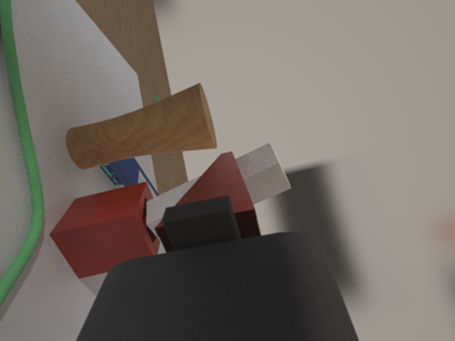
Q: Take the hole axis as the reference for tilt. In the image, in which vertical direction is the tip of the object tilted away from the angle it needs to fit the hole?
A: Down

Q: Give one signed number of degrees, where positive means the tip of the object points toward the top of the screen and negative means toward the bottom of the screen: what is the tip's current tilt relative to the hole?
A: -11

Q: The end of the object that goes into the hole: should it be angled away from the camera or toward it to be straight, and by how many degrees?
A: Toward the camera, 8°

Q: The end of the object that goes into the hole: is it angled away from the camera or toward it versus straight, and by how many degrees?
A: Away from the camera, 8°

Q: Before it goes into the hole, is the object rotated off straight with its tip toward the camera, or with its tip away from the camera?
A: It's rotated with its tip away from the camera.

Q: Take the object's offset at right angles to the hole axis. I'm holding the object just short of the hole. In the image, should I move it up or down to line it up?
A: up

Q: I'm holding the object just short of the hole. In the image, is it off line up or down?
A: down

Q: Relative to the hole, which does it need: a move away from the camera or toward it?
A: away

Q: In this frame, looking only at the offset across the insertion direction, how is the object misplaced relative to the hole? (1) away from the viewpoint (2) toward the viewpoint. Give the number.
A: 2

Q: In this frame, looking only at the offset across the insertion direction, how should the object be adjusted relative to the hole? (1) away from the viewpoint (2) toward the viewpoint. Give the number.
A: 1
